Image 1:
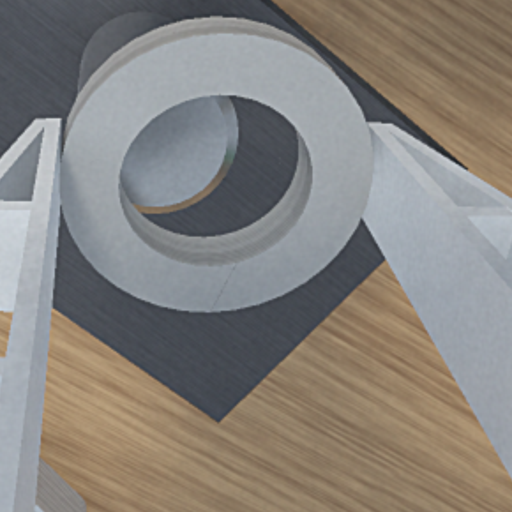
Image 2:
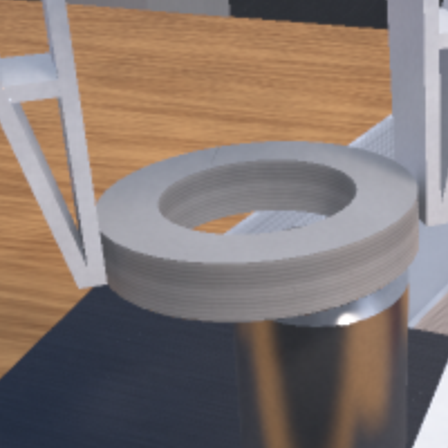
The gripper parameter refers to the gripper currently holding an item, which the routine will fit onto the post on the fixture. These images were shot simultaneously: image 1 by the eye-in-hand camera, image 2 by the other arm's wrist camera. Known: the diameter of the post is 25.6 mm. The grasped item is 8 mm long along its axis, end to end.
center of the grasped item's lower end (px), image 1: [207, 159]
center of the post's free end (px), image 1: [156, 141]
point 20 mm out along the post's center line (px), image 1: [167, 188]
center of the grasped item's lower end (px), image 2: [262, 248]
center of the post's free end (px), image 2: [319, 262]
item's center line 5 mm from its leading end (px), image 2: [260, 215]
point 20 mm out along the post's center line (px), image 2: [315, 135]
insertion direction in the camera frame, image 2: [-0.02, 0.87, 0.49]
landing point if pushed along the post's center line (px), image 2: [263, 265]
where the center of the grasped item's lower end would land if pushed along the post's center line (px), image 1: [205, 153]
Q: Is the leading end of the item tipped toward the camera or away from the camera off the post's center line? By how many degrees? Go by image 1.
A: toward, 6.8 deg
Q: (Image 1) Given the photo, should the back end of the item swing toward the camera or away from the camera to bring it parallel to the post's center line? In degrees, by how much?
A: toward, 6.8 deg
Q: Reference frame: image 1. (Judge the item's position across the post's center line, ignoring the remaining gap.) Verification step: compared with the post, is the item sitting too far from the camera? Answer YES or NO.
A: YES
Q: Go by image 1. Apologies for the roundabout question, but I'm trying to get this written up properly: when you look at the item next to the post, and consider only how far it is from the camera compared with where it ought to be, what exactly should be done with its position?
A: Move it closer to the camera
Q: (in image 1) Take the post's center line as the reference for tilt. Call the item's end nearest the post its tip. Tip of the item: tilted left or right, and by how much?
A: Right by 2.2°
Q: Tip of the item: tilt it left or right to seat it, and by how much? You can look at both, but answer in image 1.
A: Left by 2.2°
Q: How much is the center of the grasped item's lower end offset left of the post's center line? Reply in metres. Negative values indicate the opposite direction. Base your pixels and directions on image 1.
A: -0.006
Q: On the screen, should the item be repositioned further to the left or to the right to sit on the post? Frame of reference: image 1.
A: It should be repositioned further to the left.
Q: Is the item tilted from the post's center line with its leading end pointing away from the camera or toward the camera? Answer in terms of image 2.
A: toward
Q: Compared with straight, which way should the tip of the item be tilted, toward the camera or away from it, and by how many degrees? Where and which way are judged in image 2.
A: Away from the camera, 6.8°
